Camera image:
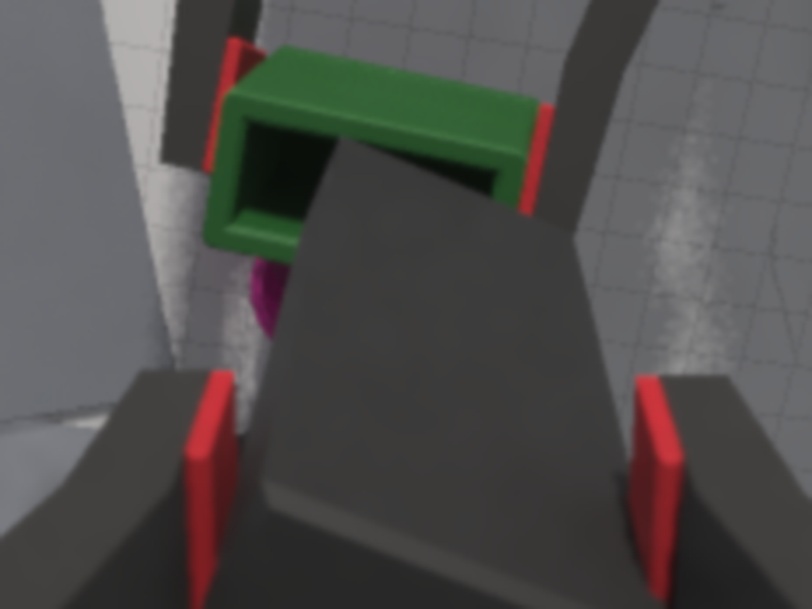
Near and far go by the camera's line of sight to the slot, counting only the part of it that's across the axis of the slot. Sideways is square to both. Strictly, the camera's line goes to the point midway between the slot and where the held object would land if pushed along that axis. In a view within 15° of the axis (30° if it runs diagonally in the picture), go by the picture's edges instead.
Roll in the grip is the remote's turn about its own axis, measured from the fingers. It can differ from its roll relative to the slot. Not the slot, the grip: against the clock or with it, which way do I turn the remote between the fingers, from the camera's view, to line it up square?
against

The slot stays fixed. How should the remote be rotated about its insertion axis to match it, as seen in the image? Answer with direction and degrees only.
counterclockwise 13 degrees

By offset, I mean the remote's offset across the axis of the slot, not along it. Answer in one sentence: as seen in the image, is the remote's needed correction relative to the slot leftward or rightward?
Its needed correction is leftward.

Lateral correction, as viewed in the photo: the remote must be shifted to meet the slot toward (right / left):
Left

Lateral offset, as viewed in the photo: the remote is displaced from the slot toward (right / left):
Right

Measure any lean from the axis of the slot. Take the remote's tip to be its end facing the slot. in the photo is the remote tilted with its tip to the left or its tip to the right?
left

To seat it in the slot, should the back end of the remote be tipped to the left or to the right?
left
